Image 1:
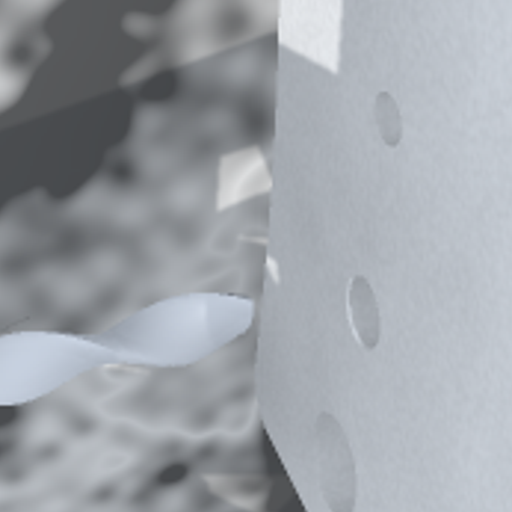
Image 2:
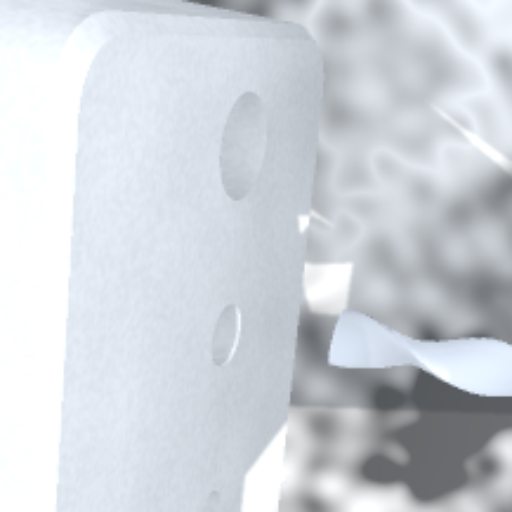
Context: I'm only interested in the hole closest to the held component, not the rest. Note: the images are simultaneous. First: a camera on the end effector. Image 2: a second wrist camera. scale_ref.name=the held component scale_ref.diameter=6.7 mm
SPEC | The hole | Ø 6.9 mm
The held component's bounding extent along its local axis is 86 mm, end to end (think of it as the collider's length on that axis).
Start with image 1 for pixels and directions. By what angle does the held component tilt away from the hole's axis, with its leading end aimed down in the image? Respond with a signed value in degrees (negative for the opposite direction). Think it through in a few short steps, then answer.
Leading end at (243, 314)
20 mm back along its center line: (49, 361)
If it were straight, that would be at (48, 359)
The difference has a component of 2.3 px down in the image
At about 10.52 px/mm, that's 2.3 / 10.52 = 0.2 mm
Its rear end leans asin(0.2 / 20) = 1° that way, so its leading end points up in the image
So: -1
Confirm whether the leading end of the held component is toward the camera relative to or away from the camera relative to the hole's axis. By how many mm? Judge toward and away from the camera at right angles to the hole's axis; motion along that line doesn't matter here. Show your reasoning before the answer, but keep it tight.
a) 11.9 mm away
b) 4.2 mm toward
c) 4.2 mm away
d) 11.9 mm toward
Image 1: leading end at (243, 314), hole at (362, 312)
Image 2: leading end at (336, 336), hole at (226, 335)
Let g be the gap along the axis, d the offset away from image 1's camera, and s the offset downward in image 1
s ≈ -2.7 mm
In image 1 it looks 11.5 mm out along the axis: 0.91 g + 0.42 d + 0.01 s = 11.5
In image 2 it looks -2.4 mm across the axis (down is positive): -0.88 d - 0.47 s = -2.4
Solving: g = 10.7 mm, d = 4.2 mm
So: c
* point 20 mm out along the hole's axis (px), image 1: (172, 360)
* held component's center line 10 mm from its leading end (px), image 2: (421, 353)
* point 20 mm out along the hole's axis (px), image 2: (402, 370)
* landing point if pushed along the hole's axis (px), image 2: (245, 318)
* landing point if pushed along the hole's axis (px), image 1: (340, 289)
